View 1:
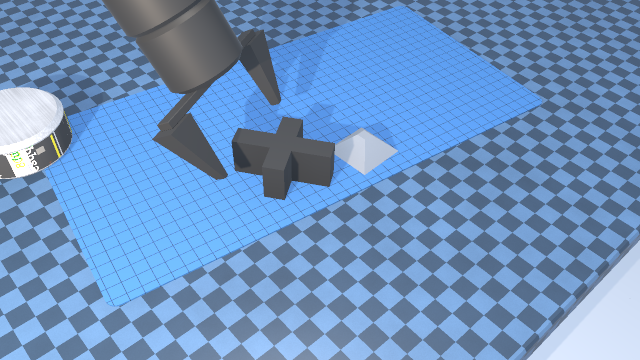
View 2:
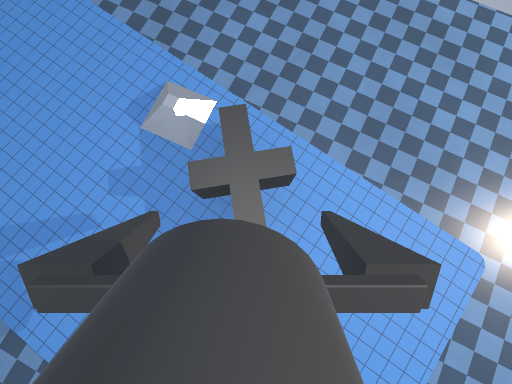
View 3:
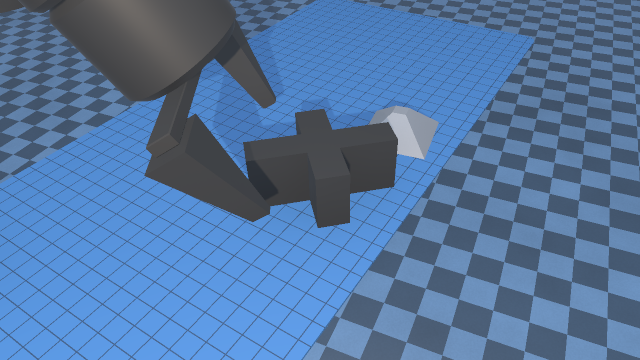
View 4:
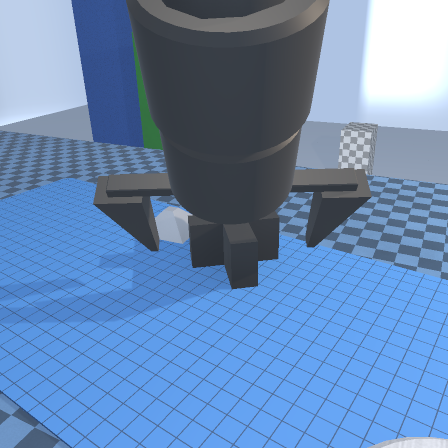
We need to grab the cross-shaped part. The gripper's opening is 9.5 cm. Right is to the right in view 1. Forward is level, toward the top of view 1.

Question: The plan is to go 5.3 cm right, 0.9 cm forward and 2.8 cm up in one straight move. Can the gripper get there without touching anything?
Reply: Yes
